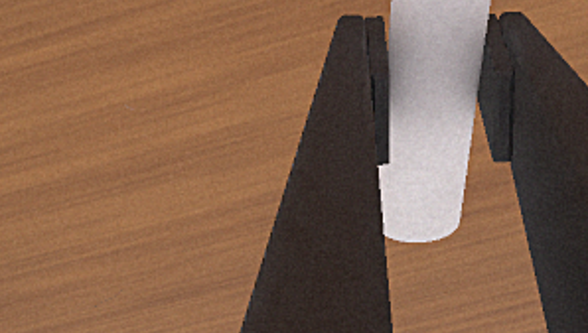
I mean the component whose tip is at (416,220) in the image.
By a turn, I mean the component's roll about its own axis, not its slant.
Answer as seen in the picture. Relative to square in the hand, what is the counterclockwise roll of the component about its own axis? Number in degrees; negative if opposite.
+4
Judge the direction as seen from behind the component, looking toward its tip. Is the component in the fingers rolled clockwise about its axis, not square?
no
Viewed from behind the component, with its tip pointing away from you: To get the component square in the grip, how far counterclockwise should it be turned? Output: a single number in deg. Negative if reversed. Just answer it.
-4
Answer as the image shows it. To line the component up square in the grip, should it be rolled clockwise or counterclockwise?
clockwise
